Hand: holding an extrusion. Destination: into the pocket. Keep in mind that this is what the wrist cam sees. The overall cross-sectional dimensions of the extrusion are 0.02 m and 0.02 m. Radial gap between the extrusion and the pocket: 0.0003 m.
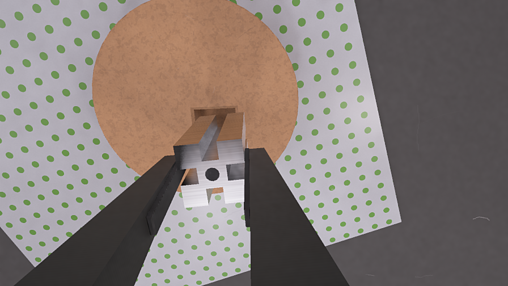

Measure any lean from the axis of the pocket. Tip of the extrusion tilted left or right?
Right

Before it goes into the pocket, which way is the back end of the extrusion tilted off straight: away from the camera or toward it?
The back end is tilted 5° toward the camera.

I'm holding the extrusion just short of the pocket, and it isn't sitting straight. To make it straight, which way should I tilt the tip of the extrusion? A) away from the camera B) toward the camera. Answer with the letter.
B

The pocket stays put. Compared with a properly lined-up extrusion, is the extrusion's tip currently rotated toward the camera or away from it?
The tip is rotated 5° away from the camera.

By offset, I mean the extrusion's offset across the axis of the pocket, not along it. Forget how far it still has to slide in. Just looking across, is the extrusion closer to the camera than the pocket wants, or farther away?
closer

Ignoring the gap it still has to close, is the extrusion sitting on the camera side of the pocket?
Yes

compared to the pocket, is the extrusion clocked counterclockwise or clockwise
counterclockwise

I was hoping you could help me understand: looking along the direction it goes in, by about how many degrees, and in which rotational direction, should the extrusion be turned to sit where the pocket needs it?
4° clockwise

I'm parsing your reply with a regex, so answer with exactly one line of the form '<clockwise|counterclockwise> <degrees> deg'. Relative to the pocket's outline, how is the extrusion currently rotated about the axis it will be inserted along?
counterclockwise 4 deg

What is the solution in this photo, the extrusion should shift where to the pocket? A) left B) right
A
